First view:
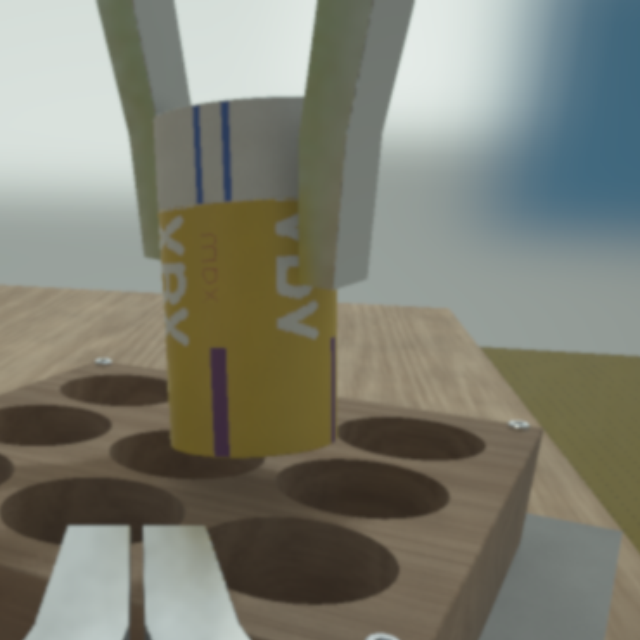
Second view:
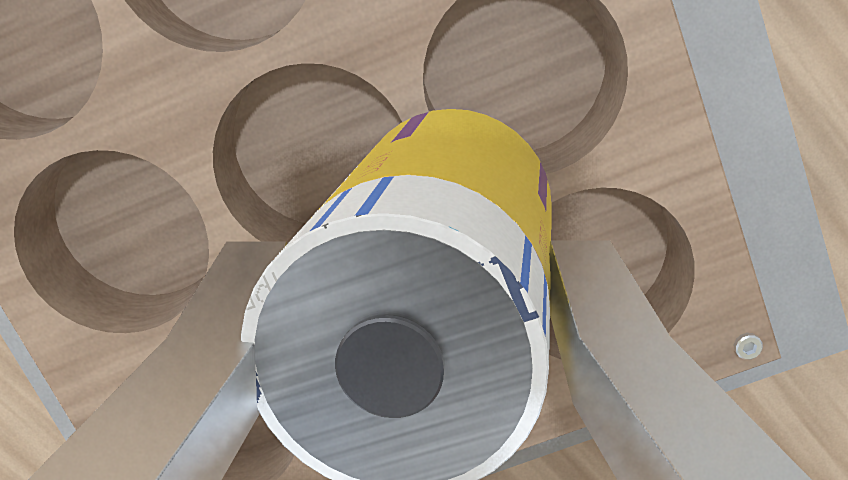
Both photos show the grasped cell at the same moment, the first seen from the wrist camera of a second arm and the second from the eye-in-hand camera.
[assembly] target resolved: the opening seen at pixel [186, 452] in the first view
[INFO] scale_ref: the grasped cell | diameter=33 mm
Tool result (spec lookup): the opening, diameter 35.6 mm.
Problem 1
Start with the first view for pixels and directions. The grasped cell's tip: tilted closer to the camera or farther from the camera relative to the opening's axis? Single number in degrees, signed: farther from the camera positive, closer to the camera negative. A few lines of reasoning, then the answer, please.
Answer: If it were straight, the grasped cell would be seen about 73° from end-on
It's seen about 79° from end-on
Its rear end leans 79 - 73 = 6° farther from the camera, so its tip points closer to the camera
Answer: -6
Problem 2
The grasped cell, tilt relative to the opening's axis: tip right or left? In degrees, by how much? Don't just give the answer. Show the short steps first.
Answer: Tip at (253, 441)
50 mm back along its center line: (245, 175)
If it were straight, that would be at (273, 174)
The difference has a component of 26.8 px left
At about 5.52 px/mm, that's 26.8 / 5.52 = 4.9 mm
Its rear end leans asin(4.9 / 50) = 6° that way, so its tip points right
Answer: Right, 6 degrees
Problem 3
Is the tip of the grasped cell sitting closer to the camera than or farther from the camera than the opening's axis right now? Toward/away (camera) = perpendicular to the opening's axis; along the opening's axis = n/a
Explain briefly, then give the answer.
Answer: The first view: tip at (253, 441), opening at (186, 452)
The second view: tip at (453, 205), opening at (312, 163)
Let g be the gap along the axis, d the offset away from the first view's camera, and s the offset to the right in the first view
s ≈ 13.9 mm
In the first view it looks 2.8 mm out along the axis: 0.95 g + 0.31 d - 0.01 s = 2.8
In the second view it looks 24.4 mm across the axis (right is positive): -0.95 d + 0.31 s = 24.4
Solving: g = 10.0 mm, d = -21.1 mm
Answer: Closer
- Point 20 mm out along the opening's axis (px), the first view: (190, 365)
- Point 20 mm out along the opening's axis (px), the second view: (298, 194)
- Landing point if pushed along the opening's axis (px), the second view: (451, 189)
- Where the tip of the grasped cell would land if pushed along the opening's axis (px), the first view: (249, 488)
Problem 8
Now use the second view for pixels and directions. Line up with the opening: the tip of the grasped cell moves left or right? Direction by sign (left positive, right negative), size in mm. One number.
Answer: 24.8
